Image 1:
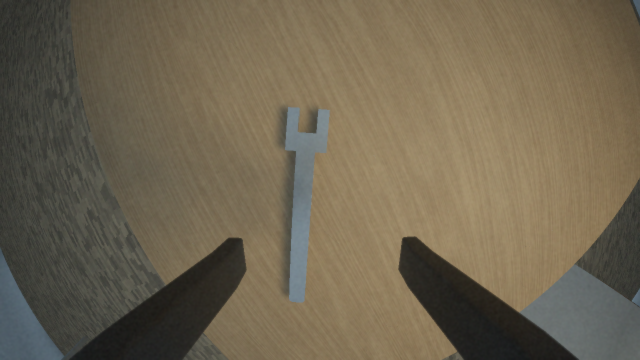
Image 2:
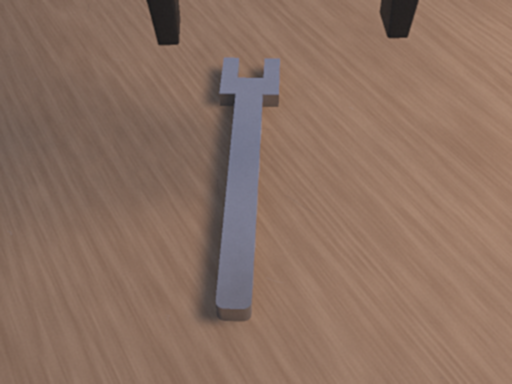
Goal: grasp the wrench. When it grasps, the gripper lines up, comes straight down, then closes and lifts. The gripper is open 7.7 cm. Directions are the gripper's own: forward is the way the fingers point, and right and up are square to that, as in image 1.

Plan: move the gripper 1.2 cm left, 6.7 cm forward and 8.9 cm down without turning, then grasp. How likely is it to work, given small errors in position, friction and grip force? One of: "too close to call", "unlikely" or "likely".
too close to call

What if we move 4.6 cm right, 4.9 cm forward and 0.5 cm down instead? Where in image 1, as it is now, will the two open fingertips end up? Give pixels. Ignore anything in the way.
(333, 229) and (439, 224)

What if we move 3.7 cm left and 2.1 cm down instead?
(189, 281) and (326, 291)

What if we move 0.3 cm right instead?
(250, 255) and (405, 254)

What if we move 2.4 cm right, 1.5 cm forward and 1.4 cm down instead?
(296, 266) and (428, 261)
